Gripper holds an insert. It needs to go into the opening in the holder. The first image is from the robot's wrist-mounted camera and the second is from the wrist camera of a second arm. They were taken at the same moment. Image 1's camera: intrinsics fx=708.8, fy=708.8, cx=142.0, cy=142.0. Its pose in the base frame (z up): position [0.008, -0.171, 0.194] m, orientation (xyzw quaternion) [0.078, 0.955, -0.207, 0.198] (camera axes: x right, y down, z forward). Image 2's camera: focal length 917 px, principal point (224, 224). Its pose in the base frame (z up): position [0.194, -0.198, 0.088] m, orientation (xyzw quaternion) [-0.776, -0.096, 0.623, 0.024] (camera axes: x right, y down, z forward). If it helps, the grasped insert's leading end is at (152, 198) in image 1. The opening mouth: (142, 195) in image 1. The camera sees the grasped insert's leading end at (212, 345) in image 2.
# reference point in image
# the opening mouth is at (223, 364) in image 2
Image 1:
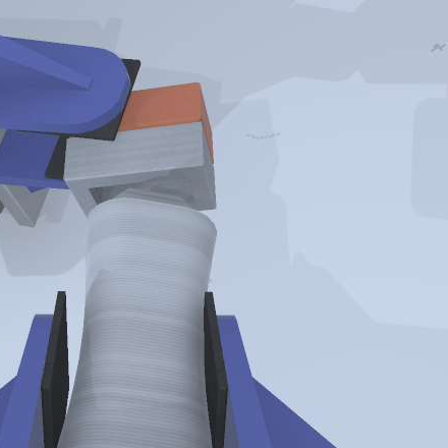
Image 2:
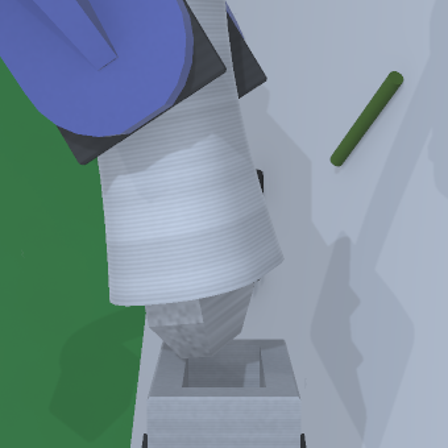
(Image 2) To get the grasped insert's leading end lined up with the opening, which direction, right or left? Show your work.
Tip at (212, 345), opening at (223, 364)
Gap along the axis ≈ 2.2 mm
Pushed straight in, it lands at (212, 359)
Its miss has a component of 11.8 px left
Scale that way ≈ 6.78 px/mm
Offset = 11.8 / 6.78 = 1.7 mm
So: right

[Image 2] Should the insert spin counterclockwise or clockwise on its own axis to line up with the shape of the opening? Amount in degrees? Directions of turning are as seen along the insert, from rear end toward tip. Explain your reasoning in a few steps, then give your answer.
Across its tip, its midline runs from (197, 346) to (227, 344)
Matched to the opening, that would run from (196, 348) to (228, 342)
So it's rolled about 23° clockwise
So: counterclockwise, 23°

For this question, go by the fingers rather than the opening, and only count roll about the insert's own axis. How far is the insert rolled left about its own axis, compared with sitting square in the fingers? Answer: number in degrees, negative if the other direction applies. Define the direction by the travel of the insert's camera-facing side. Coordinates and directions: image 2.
10

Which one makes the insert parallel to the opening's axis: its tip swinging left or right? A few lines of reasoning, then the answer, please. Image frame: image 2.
Tip at (212, 345)
30 mm back along its center line: (173, 146)
If it were straight, that would be at (211, 142)
The difference has a component of 38.2 px left
At about 6.93 px/mm, that's 38.2 / 6.93 = 5.5 mm
Its rear end leans asin(5.5 / 30) = 11° that way, so its tip points right
So: left

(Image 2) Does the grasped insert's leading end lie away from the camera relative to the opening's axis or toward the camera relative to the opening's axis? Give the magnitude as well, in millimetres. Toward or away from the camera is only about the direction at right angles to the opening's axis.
away, 2.7 mm

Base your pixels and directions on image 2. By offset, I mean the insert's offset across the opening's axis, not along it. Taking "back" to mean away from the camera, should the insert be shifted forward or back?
forward

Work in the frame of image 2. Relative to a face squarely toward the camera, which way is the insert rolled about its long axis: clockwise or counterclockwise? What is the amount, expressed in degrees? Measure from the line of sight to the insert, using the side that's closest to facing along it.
clockwise, 27°
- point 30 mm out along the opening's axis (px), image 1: (141, 323)
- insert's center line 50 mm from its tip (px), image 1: (136, 419)
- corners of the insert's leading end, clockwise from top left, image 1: (129, 187), (179, 196), (174, 209), (125, 201)
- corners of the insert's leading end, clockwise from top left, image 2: (181, 358), (212, 334), (241, 332), (212, 356)
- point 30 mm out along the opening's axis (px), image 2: (223, 158)
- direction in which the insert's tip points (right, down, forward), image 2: [0.18, 0.97, 0.13]
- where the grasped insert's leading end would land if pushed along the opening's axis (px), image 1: (152, 190)

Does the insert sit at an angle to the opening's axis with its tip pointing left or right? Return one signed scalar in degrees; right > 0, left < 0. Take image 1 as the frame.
3

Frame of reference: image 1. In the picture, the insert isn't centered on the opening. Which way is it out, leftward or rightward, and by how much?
Rightward, 2.3 mm

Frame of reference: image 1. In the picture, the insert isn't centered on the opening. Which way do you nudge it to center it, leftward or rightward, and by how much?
Leftward, 2.3 mm
